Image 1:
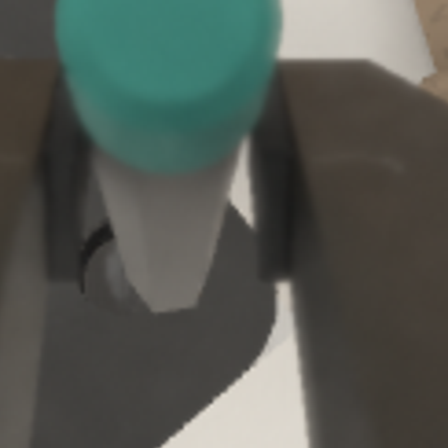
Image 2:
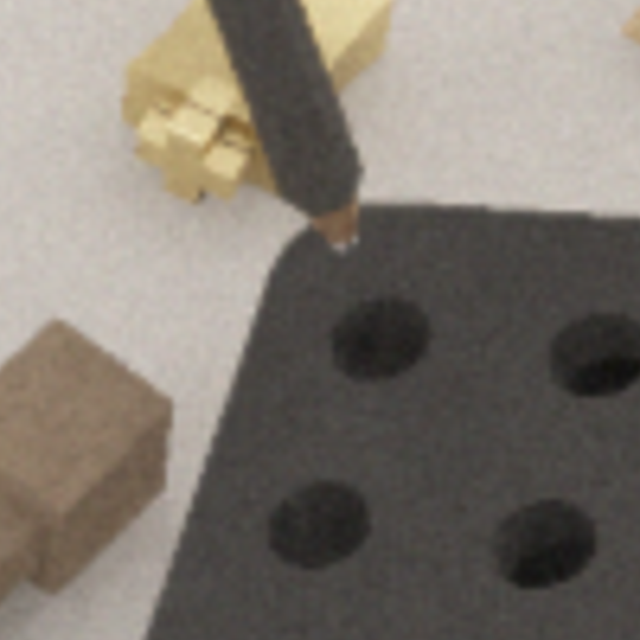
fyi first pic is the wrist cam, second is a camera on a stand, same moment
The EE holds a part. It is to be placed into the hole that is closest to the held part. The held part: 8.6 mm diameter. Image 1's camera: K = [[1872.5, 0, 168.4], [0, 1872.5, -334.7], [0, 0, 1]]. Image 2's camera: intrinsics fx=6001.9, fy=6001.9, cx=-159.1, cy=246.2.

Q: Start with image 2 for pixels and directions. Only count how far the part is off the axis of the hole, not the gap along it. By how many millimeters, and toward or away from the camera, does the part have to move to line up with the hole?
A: 5.7 mm toward the camera.

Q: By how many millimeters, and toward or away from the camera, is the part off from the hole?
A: 5.7 mm away from the camera.

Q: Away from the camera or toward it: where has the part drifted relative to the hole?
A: Away from it
